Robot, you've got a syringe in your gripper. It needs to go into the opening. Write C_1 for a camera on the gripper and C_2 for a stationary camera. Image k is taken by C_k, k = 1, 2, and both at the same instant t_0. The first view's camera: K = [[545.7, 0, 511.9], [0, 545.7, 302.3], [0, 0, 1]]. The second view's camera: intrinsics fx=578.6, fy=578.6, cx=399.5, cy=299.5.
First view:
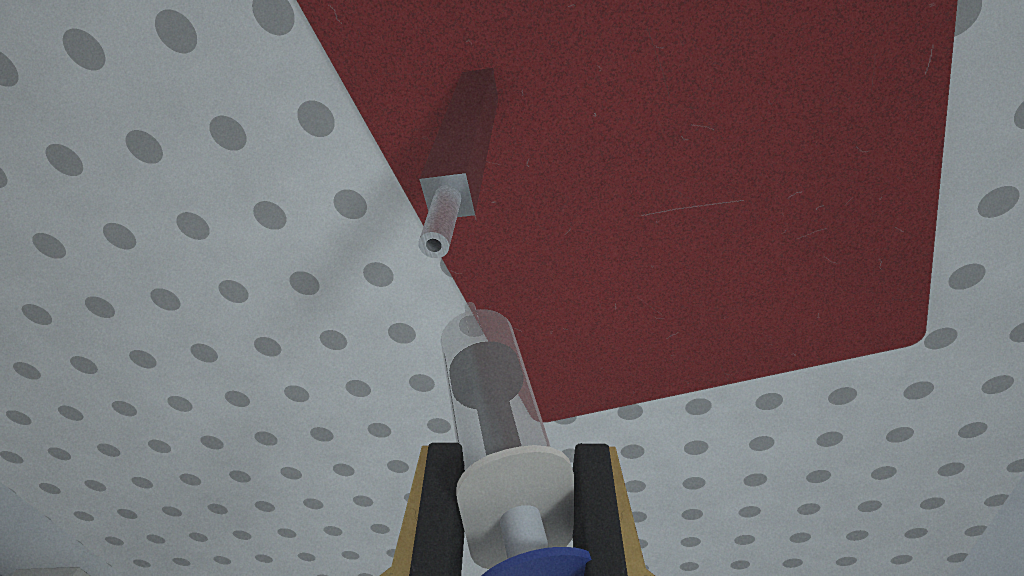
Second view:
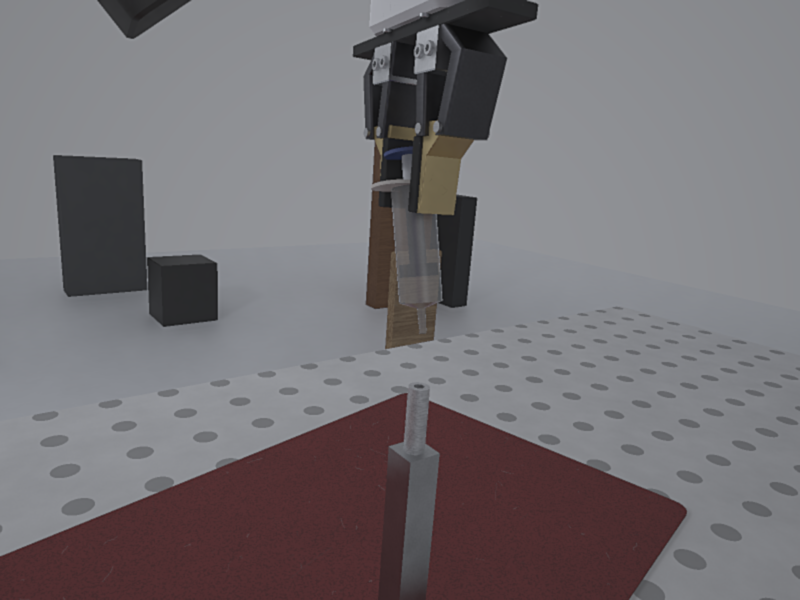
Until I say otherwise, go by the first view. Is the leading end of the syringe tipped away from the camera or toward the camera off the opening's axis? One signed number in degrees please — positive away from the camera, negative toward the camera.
5
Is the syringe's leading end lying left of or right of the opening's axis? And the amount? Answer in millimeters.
Right, 15.0 mm
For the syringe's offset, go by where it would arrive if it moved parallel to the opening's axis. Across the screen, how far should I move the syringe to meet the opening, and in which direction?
15.0 mm to the left
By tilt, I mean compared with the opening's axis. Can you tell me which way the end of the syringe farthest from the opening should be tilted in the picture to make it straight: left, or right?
Left
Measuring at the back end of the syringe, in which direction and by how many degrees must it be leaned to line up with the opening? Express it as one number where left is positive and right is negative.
+14°
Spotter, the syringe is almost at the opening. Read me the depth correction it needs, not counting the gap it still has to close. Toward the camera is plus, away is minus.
+4.3 mm
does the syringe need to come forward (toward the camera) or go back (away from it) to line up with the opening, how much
forward, 4.3 mm
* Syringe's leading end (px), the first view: [469, 306]
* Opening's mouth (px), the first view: [433, 245]
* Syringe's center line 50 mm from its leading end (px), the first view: [500, 436]
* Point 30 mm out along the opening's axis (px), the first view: [416, 303]
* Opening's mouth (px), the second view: [419, 386]
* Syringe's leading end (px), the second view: [423, 333]
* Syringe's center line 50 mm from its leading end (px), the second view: [415, 228]
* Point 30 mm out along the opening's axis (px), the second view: [424, 324]
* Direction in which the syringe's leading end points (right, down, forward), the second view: [0.07, 1.00, 0.04]
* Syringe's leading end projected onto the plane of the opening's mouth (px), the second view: [419, 373]
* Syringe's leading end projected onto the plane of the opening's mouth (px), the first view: [476, 266]
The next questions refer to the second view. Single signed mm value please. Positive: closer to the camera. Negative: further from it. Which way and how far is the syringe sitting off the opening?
-15.6
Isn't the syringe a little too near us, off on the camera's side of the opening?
No
